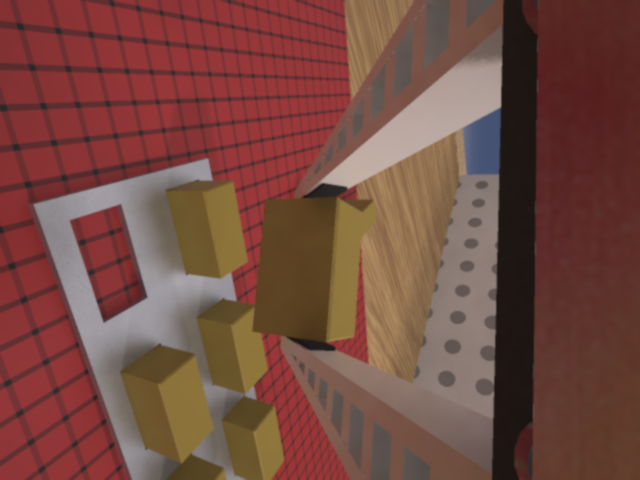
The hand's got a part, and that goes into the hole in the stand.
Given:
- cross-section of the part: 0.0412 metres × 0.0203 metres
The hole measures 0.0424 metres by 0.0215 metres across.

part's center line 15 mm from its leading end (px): (314, 269)
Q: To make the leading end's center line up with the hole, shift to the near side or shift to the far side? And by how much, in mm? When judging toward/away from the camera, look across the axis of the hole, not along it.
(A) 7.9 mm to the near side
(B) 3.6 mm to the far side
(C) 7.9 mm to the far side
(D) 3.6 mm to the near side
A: A
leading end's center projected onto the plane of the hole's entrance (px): (132, 251)
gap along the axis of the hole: 71.4 mm
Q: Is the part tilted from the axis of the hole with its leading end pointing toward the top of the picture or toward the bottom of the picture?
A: down
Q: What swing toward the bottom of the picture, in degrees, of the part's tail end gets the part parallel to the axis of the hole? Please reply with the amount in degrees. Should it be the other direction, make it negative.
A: 3
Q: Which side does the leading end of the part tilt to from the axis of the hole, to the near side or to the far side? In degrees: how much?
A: 1° to the near side
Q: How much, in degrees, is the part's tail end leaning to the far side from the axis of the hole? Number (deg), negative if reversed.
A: 1
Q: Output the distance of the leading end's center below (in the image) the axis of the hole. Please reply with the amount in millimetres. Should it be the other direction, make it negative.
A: -5.7
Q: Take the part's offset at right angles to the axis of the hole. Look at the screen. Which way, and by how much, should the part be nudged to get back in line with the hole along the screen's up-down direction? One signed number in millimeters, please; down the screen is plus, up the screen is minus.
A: +5.7 mm
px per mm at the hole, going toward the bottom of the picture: 2.5
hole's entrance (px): (112, 262)
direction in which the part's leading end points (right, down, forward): [-0.89, -0.01, 0.45]
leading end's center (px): (275, 267)
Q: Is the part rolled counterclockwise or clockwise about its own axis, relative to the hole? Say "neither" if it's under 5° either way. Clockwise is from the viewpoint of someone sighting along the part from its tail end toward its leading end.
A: clockwise
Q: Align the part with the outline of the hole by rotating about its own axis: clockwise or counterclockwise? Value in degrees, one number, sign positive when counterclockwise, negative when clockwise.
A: 29
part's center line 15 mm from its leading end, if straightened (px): (314, 271)
